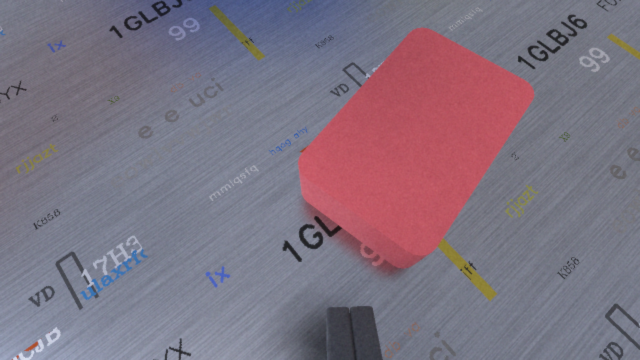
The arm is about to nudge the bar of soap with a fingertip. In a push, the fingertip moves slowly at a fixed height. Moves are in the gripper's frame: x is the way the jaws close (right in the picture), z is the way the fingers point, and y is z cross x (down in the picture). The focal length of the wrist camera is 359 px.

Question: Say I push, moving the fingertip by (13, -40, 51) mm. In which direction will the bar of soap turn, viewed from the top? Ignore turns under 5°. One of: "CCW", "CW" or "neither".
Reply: CW

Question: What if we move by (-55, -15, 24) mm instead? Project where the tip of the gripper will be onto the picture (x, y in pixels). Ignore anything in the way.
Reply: (193, 250)

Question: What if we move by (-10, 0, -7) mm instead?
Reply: (318, 348)

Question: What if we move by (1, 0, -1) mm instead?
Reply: (351, 331)
